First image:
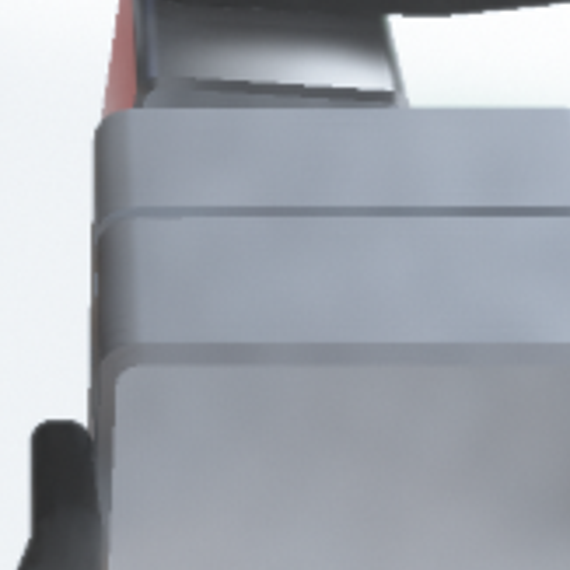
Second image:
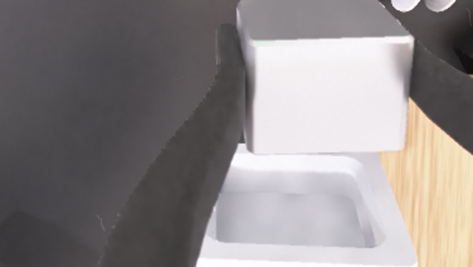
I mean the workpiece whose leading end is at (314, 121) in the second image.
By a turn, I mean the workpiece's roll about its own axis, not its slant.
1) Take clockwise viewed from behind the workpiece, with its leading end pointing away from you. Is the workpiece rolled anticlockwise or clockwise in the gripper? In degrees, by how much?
0 degrees
